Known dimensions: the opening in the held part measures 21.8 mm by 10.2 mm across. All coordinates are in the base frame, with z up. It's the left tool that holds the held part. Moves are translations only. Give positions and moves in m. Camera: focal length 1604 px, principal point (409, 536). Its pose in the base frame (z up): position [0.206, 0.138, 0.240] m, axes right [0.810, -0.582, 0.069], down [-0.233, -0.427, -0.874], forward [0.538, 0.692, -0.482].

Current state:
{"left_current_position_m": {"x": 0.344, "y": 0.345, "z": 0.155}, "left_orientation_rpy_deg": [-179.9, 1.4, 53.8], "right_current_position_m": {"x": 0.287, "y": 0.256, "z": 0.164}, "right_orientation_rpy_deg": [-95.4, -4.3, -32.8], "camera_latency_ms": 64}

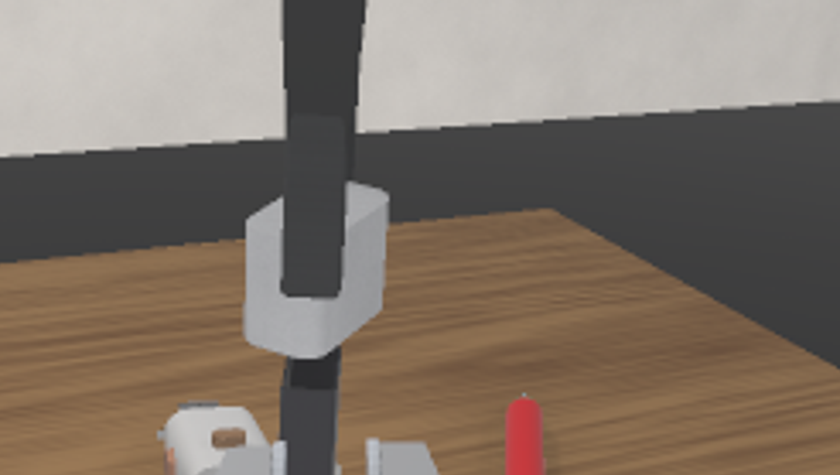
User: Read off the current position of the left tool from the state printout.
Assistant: {"x": 0.344, "y": 0.345, "z": 0.155}

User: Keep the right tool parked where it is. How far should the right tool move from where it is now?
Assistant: {"x": 0.000, "y": 0.000, "z": 0.000}
